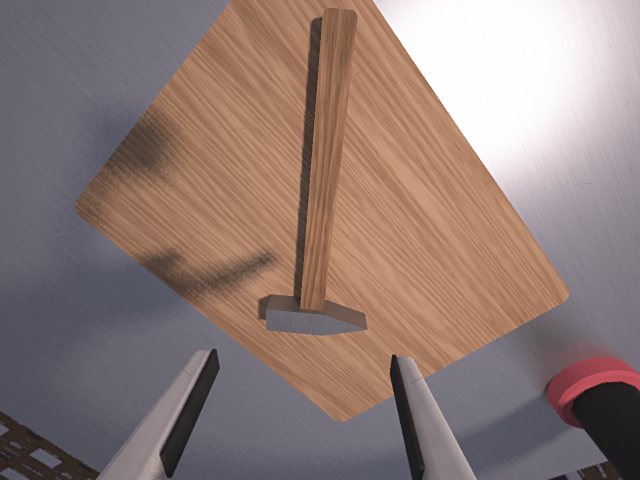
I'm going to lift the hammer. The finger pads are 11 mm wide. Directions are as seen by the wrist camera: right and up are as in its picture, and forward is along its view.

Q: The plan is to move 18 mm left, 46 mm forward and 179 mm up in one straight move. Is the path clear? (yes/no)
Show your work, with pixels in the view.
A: Path of the gripper's tip: (303, 360) to (275, 5)
Height above the table: 160 mm to 47 mm
Nothing is in the way.
Answer: yes

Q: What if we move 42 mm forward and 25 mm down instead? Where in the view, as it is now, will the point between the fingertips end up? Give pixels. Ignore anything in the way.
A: (307, 375)

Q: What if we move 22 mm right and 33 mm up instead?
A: (359, 279)
